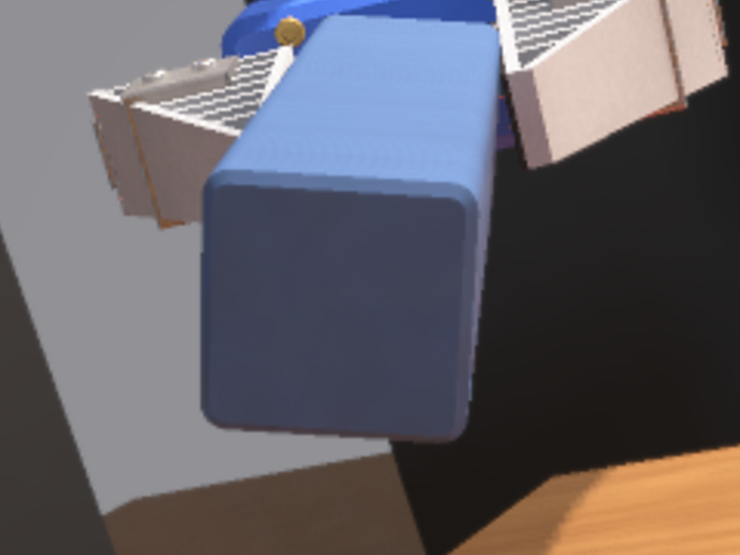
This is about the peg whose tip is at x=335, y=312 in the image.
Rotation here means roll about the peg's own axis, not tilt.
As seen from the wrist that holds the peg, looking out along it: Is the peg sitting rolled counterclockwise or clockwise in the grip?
Counterclockwise
